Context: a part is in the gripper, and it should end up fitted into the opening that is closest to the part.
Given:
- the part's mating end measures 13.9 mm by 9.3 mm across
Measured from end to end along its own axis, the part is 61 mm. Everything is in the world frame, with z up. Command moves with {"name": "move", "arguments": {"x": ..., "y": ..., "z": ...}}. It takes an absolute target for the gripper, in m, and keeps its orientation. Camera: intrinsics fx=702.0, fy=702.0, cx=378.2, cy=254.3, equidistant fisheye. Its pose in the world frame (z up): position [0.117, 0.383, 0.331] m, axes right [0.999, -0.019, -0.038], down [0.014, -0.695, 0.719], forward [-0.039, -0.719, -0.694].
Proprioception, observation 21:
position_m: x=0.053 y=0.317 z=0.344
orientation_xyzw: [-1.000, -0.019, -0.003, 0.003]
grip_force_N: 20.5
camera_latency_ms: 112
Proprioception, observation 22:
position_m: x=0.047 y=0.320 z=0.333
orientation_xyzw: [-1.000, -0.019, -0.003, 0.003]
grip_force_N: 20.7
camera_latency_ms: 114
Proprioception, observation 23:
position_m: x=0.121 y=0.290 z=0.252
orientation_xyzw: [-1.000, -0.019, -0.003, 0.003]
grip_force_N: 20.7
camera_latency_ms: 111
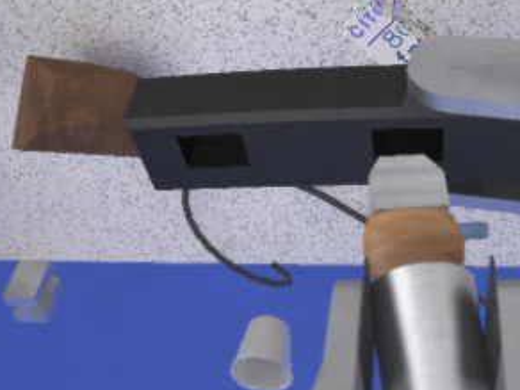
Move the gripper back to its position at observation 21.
{"name": "move", "arguments": {"x": 0.053, "y": 0.317, "z": 0.344}}

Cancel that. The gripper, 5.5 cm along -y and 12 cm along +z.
{"name": "move", "arguments": {"x": 0.121, "y": 0.235, "z": 0.372}}

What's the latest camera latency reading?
111 ms

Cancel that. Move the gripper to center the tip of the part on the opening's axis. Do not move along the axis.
{"name": "move", "arguments": {"x": 0.122, "y": 0.277, "z": 0.250}}
